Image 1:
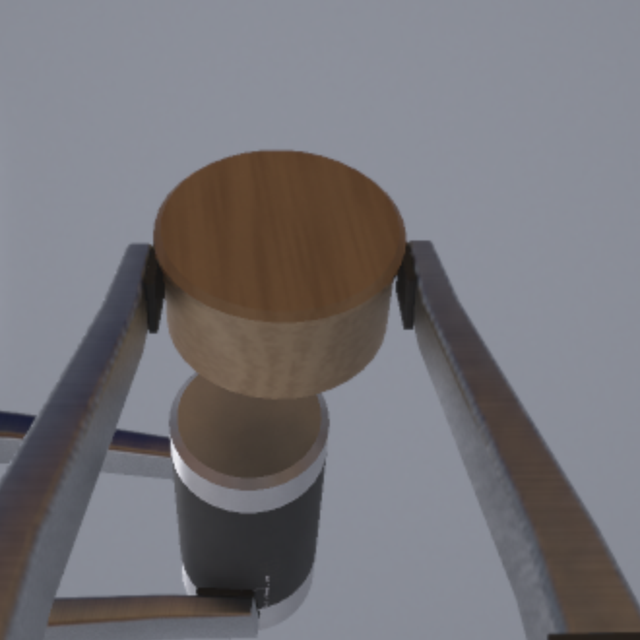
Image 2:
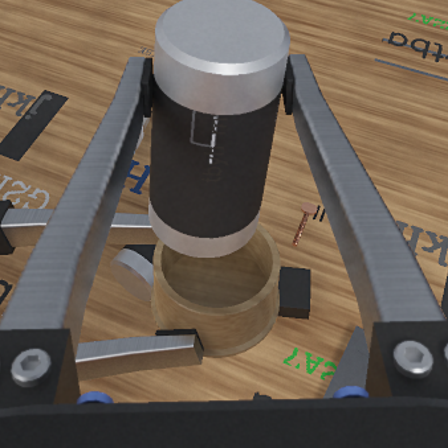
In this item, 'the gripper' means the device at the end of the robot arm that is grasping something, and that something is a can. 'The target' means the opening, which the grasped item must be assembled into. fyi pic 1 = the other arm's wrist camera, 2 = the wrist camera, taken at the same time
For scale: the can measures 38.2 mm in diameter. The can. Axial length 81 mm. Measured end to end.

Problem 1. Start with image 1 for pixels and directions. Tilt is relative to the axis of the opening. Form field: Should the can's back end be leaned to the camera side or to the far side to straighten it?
The back end should be leaned 3° to the camera side.
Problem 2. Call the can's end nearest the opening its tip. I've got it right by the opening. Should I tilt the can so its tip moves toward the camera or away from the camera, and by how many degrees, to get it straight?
Tip away from the camera, 3°
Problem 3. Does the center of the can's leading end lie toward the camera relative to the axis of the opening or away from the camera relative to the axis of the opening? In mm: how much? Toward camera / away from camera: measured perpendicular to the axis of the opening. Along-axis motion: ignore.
toward, 4.8 mm
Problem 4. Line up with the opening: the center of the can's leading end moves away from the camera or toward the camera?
away
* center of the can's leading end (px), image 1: (249,414)
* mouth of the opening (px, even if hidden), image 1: (277,312)
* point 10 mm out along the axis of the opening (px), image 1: (276,342)
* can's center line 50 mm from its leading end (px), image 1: (248,518)
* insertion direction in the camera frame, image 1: [0.04, -0.74, -0.68]
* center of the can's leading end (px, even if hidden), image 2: (203,215)
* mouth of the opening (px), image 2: (216,258)
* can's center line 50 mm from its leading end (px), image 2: (214,108)
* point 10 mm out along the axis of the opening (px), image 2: (217,241)
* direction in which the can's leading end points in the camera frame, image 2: [-0.09, 0.80, 0.59]
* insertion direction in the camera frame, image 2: [-0.03, 0.81, 0.59]
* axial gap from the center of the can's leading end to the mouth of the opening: 30.2 mm
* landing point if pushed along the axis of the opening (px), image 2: (202,269)
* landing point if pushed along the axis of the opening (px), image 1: (250,328)
